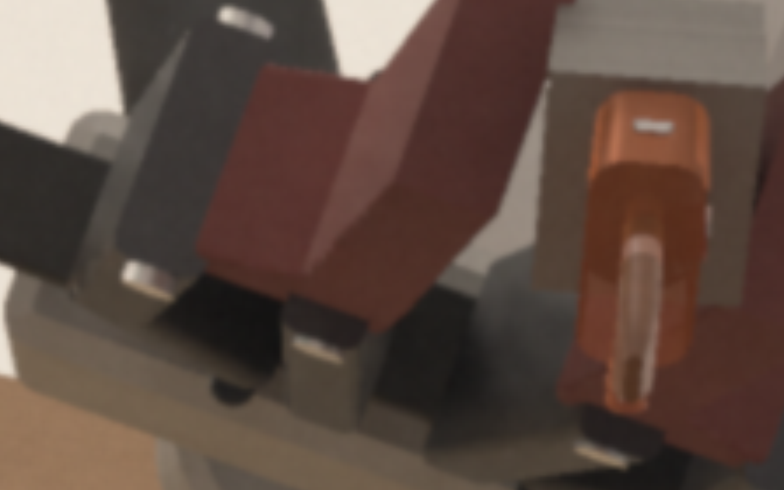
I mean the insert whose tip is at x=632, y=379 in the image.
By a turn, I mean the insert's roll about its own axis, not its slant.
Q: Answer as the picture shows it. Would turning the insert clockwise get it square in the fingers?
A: yes
